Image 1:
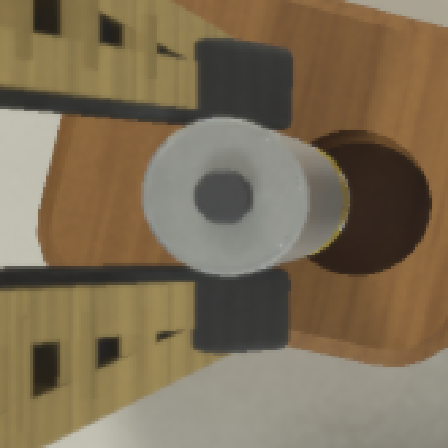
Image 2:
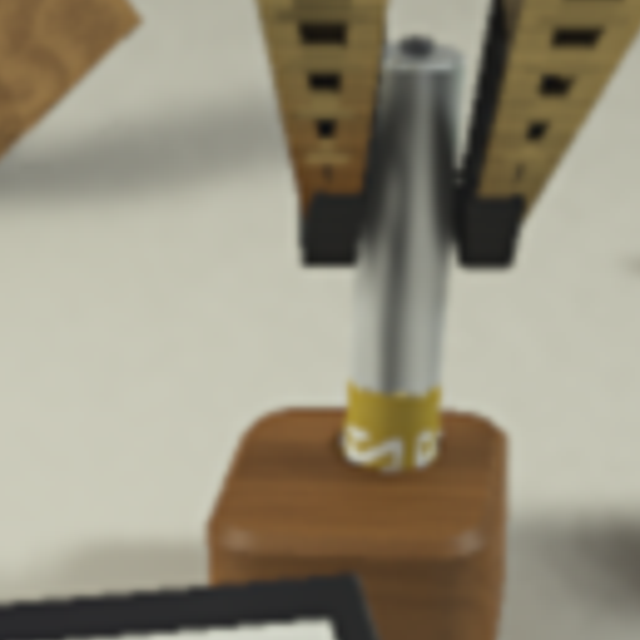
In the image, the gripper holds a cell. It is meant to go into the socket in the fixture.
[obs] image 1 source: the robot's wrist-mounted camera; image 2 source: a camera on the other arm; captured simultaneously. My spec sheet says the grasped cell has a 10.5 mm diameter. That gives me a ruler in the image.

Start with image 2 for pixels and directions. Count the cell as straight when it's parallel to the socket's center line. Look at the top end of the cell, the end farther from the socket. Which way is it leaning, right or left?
Right
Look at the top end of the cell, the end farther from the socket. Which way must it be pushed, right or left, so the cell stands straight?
Left
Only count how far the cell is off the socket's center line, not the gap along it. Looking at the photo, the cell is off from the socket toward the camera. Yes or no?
Yes
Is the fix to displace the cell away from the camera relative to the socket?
Yes
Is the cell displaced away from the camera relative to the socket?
No
